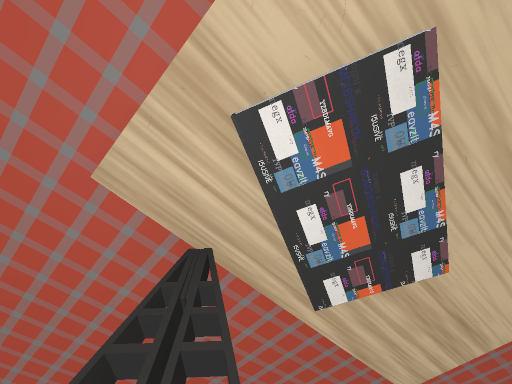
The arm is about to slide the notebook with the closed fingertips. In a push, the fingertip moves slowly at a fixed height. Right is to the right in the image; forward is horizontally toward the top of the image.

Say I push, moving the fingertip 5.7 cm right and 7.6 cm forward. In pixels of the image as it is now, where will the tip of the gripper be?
(312, 119)

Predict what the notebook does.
It slides, and turns clockwise by about 30° (seen from above).
